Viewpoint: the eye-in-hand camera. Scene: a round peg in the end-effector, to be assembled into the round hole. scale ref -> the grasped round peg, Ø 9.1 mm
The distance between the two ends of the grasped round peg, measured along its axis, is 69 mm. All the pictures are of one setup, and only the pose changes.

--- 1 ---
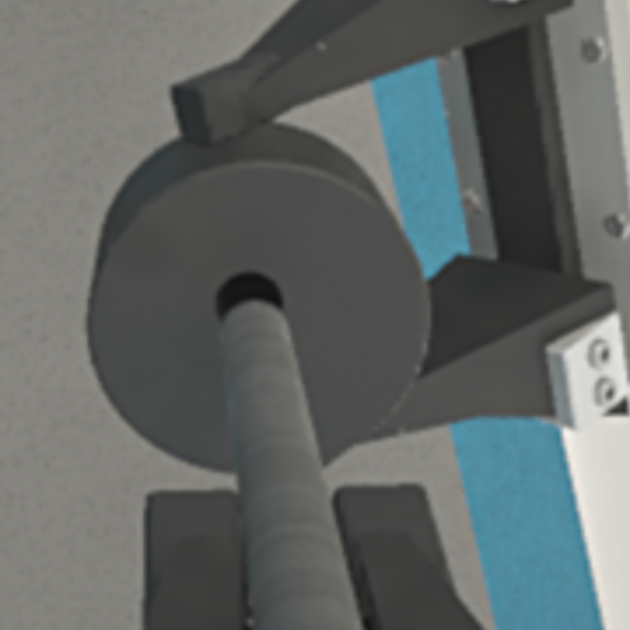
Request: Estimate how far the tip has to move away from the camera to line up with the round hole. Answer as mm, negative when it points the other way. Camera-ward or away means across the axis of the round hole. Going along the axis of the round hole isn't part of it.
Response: 0.0
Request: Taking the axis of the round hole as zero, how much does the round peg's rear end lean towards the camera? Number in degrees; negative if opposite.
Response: 0
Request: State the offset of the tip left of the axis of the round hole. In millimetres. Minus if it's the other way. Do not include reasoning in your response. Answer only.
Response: 0.0
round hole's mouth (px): (248, 303)
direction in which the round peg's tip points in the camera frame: [-0.02, -0.29, 0.96]

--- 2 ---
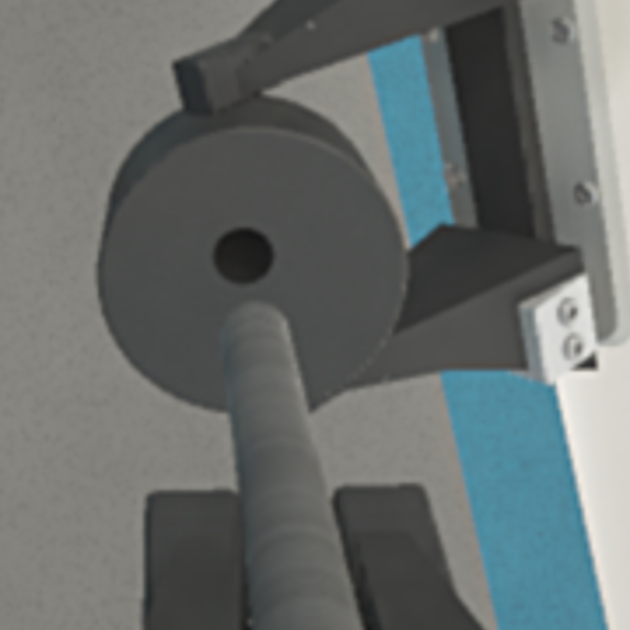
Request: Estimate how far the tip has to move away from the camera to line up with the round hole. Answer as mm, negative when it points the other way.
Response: -0.1
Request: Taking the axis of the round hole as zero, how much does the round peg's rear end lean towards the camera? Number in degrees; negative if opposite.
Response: 0
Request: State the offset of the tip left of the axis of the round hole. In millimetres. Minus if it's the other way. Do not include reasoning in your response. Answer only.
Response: 0.3
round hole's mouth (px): (243, 256)
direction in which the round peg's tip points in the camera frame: [-0.02, -0.29, 0.96]
